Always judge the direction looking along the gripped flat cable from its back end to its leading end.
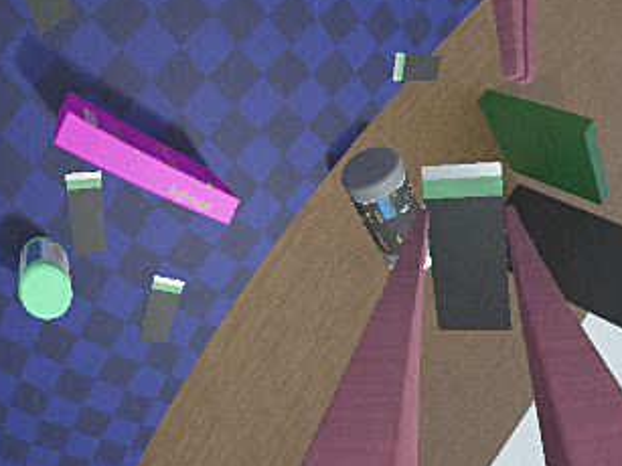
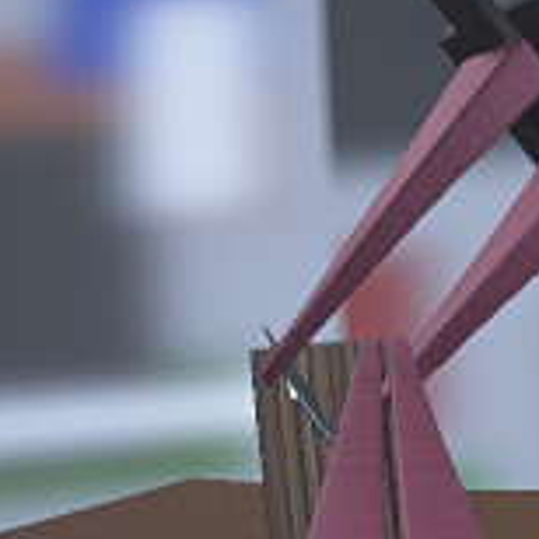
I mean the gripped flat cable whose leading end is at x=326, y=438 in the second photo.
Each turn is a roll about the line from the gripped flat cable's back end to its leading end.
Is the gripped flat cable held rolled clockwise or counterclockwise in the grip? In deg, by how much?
9.9° counterclockwise
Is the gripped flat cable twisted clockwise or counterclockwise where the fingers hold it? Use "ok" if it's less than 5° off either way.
counterclockwise
